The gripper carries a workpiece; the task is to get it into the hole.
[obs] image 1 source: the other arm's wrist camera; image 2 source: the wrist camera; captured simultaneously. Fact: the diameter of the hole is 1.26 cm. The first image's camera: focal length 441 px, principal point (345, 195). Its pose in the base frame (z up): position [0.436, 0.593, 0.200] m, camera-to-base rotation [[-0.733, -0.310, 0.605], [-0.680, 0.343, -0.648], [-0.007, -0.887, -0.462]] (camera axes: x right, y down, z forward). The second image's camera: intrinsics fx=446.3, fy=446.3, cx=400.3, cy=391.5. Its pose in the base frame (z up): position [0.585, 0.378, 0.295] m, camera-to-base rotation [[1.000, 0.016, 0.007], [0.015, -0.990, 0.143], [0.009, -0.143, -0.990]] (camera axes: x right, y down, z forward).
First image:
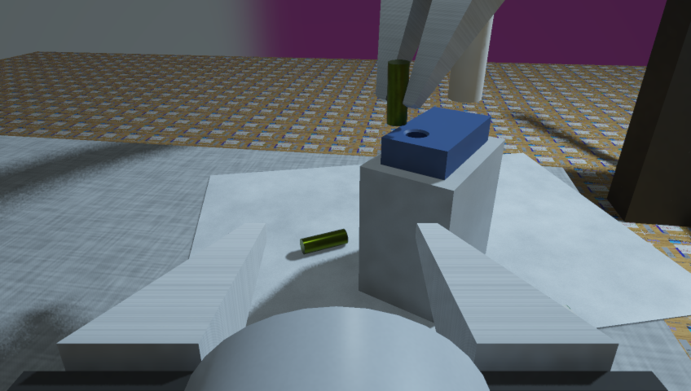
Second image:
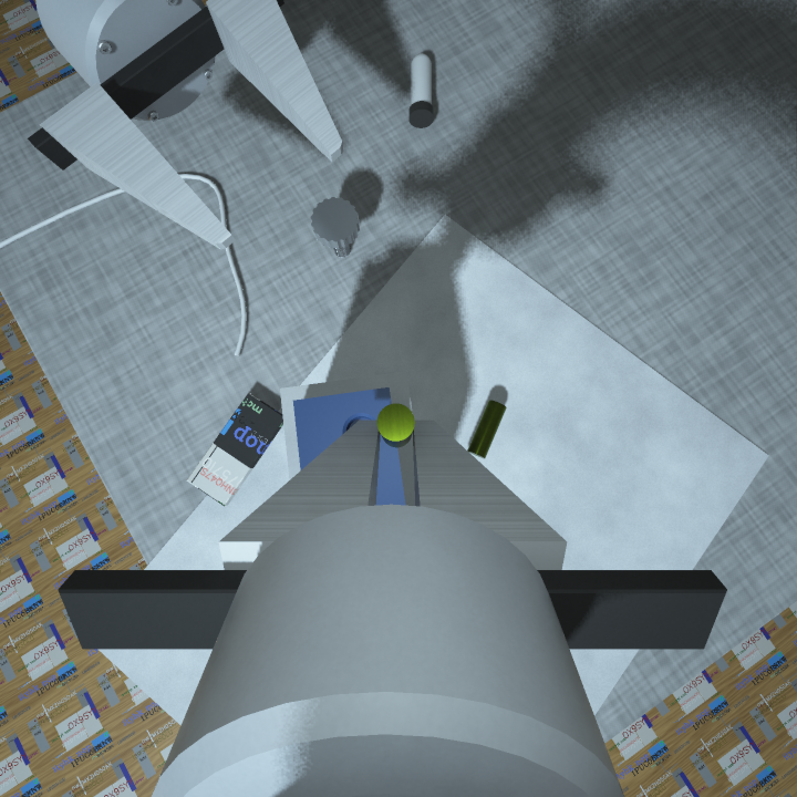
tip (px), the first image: (396, 122)
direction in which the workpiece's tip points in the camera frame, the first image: [0.02, 0.87, 0.49]
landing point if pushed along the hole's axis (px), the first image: (396, 127)
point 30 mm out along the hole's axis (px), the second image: (354, 426)
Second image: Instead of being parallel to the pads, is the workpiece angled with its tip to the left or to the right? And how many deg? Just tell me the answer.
0 degrees
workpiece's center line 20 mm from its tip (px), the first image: (397, 89)
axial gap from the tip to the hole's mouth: 0.0032 m
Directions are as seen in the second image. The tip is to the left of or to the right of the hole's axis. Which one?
right
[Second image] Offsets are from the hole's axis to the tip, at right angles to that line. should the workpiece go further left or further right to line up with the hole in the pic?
further left
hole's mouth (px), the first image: (416, 133)
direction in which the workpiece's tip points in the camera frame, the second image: [0.00, 0.18, 0.98]
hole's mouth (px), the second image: (361, 431)
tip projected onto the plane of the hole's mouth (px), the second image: (396, 432)
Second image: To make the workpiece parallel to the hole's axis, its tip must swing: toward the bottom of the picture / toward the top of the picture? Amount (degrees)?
2 degrees up
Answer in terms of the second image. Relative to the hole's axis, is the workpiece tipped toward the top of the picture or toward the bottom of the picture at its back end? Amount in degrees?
2 degrees up
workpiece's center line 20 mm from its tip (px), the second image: (396, 427)
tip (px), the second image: (396, 432)
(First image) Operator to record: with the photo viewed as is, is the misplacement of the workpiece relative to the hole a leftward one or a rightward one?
Leftward
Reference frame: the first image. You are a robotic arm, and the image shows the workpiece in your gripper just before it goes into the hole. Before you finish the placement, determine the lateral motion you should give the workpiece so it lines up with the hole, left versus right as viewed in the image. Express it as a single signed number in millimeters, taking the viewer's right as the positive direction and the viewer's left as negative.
+11.7 mm
